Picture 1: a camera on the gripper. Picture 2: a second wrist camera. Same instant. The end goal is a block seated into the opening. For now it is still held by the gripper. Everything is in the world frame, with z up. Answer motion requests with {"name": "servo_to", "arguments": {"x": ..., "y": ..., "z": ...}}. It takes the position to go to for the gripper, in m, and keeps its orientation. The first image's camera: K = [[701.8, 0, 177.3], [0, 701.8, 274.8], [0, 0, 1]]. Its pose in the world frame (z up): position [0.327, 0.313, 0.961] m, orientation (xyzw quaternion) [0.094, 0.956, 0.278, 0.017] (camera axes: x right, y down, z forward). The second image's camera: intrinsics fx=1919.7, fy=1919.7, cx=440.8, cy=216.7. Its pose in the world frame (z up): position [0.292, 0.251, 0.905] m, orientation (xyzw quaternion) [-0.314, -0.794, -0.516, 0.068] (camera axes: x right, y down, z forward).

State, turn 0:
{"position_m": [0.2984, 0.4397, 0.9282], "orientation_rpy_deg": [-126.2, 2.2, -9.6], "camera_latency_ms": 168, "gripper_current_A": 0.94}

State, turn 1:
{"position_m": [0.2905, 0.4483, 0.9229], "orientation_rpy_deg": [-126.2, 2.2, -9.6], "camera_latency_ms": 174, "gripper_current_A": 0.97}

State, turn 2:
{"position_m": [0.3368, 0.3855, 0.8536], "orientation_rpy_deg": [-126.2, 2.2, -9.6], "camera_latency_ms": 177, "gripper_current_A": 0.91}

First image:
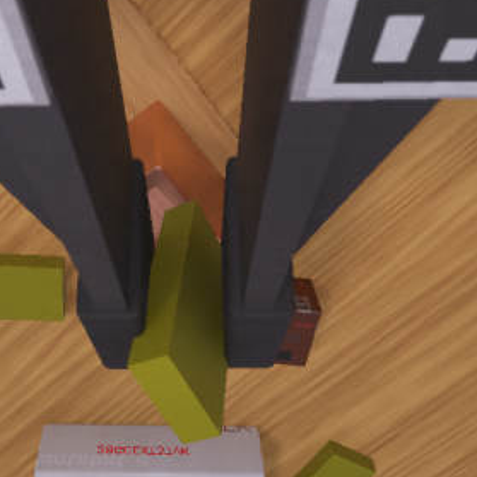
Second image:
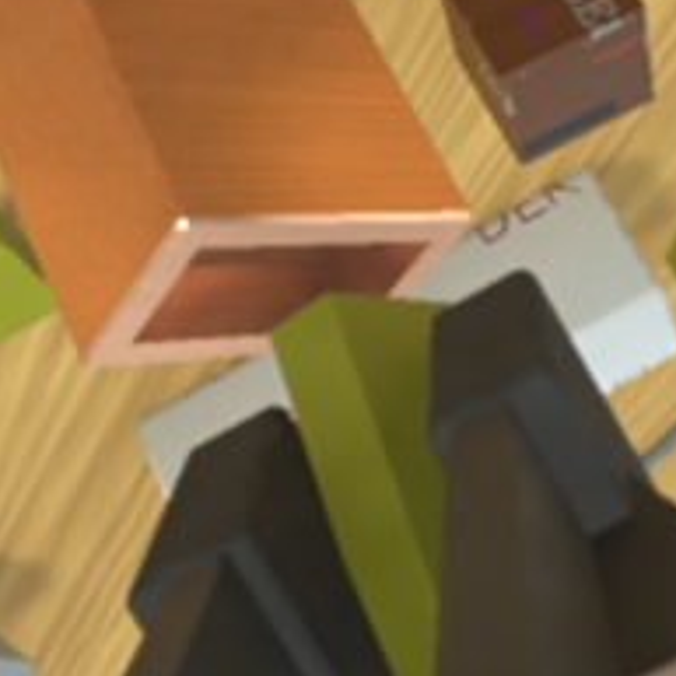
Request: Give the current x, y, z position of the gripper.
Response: [0.3368, 0.3855, 0.8536]
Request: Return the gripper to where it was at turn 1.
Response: {"name": "servo_to", "arguments": {"x": 0.2905, "y": 0.4483, "z": 0.9229}}
